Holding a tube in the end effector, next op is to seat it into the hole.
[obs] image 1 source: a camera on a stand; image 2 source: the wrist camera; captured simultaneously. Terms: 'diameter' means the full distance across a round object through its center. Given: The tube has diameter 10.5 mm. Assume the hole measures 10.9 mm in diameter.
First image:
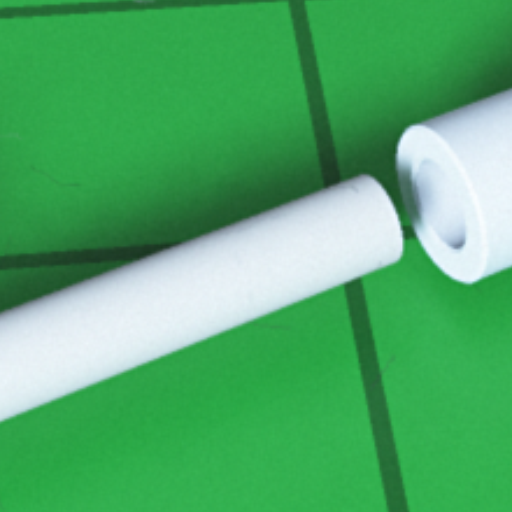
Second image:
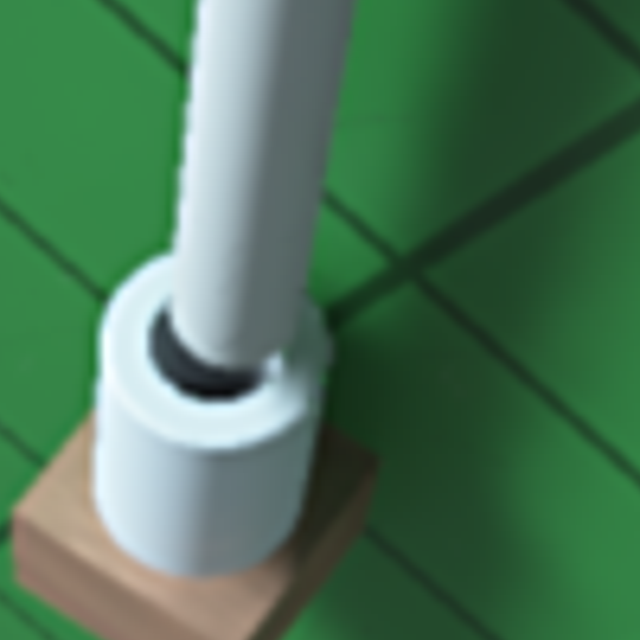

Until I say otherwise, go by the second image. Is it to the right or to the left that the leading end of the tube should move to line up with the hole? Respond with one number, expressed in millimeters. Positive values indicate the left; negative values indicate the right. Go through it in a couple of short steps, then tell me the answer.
Leading end at [235, 310], hole at [216, 343]
Gap along the axis ≈ 7.2 mm
Pushed straight in, it lands at [230, 352]
Its miss has a component of 14.6 px to the right
Scale that way ≈ 12.01 px/mm
Offset = 14.6 / 12.01 = 1.2 mm
Final answer: 1.2
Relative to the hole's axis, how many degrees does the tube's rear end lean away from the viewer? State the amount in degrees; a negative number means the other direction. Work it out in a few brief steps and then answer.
Leading end at [235, 310]
30 mm back along its center line: [263, 107]
If it were straight, that would be at [263, 107]
The difference has a component of 0.0 px toward the viewer
At about 11.6 px/mm, that's 0.0 / 11.6 = 0.0 mm
Its rear end leans asin(0.0 / 30) = 0° that way
Final answer: 0
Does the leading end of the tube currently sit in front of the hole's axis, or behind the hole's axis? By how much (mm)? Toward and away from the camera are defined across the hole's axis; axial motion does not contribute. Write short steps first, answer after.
The second image: leading end at [235, 310], hole at [216, 343]
The first image: leading end at [378, 218], hole at [438, 205]
Let g be the gap along the axis, d the offset away from the second image's camera, and s the offset to the right in the second image
s ≈ 1.2 mm
In the second image it looks 2.9 mm out along the axis: 0.48 g + 0.88 d = 2.9
In the first image it looks 6.9 mm out along the axis: 0.91 g + 0.17 d + 0.38 s = 6.9
Solving: g = 7.2 mm, d = -0.6 mm
Final answer: 0.6 mm in front
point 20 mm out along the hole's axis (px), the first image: [285, 266]
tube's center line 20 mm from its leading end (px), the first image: [221, 280]
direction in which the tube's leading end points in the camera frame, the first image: [0.88, -0.31, 0.37]
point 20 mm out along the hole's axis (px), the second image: [232, 220]
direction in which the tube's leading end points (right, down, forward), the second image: [-0.13, 0.50, 0.86]
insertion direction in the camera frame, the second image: [-0.13, 0.50, 0.86]
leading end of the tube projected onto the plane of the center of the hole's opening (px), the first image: [432, 197]
